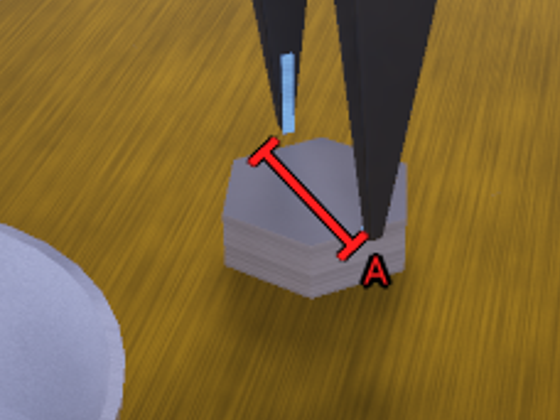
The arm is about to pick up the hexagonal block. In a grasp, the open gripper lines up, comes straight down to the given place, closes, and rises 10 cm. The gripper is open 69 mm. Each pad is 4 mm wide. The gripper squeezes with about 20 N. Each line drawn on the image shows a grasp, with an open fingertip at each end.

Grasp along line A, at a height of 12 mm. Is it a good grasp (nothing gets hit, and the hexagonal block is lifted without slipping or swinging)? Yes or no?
No
